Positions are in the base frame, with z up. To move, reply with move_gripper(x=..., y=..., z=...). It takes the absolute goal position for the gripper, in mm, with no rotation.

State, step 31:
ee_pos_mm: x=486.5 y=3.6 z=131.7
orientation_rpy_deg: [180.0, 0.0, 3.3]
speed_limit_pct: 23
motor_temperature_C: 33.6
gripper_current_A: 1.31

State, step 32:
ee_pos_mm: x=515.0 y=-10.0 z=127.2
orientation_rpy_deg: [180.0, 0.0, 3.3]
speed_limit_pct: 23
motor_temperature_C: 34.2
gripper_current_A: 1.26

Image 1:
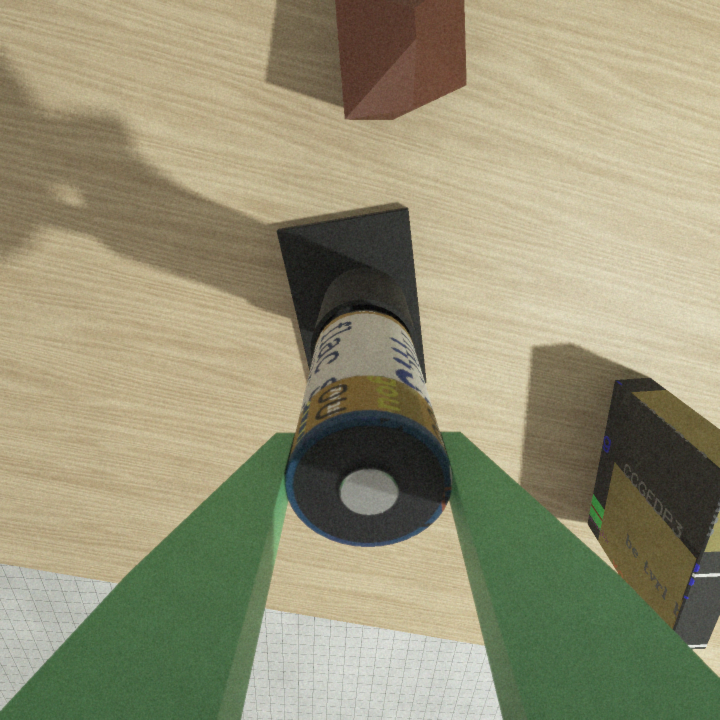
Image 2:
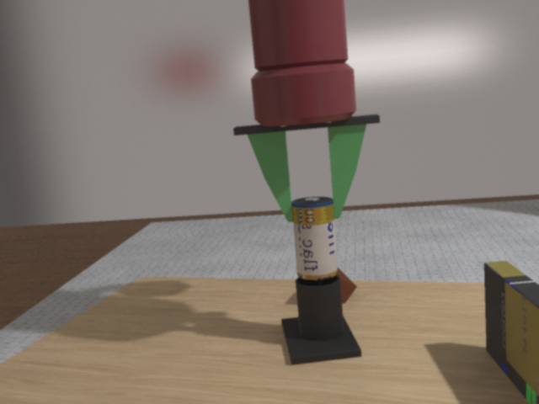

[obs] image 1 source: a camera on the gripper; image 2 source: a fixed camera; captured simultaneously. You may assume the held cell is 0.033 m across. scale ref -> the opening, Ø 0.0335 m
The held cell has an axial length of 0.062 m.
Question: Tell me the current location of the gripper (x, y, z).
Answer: x=515.0 y=-10.0 z=127.2
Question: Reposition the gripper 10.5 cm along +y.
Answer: move_gripper(x=515.0, y=95.0, z=127.2)
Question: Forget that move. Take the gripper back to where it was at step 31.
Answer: move_gripper(x=486.5, y=3.6, z=131.7)
